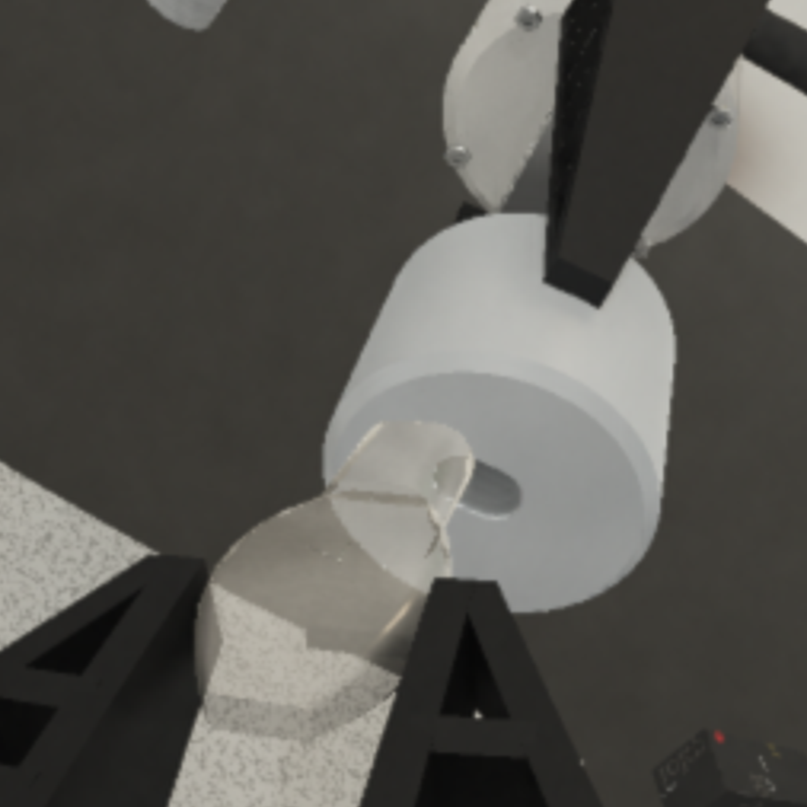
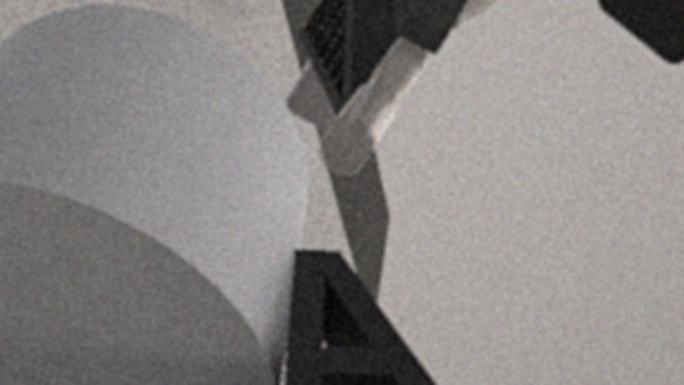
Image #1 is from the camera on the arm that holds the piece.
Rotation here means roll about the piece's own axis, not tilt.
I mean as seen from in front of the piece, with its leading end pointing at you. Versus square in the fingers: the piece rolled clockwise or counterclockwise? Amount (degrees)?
1° counterclockwise
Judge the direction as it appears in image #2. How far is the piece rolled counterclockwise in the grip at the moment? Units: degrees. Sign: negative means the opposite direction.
1
